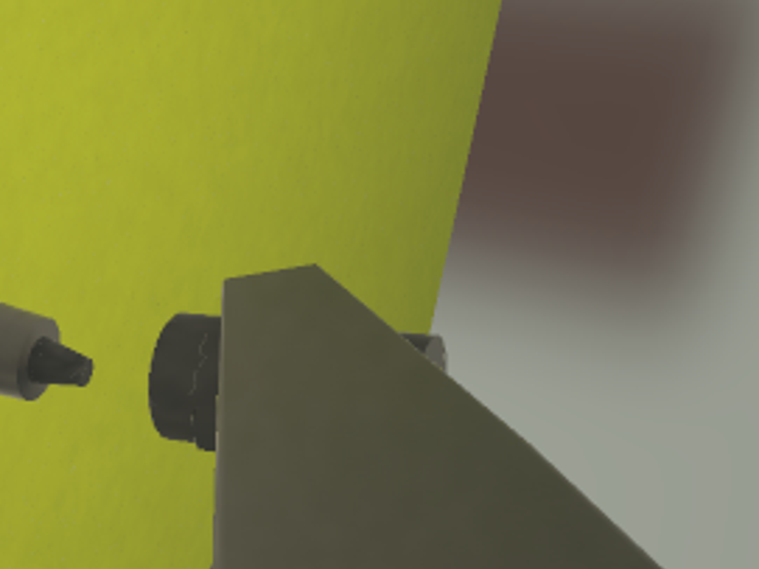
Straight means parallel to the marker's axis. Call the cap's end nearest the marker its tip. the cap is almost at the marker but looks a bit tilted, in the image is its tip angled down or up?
its tip is angled down.

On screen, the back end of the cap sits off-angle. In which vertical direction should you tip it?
Down

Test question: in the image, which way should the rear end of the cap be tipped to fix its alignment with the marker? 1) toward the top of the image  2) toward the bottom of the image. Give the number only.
2

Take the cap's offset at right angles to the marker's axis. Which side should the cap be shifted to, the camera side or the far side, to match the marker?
The far side, 2.9 mm.

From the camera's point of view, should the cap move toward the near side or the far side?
Toward the far side.

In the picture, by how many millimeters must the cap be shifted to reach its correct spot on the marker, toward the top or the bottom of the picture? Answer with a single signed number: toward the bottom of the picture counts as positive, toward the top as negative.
+2.7 mm

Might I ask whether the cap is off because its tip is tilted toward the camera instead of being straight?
No

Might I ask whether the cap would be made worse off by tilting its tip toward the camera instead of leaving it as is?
No

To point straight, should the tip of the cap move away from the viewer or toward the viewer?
toward
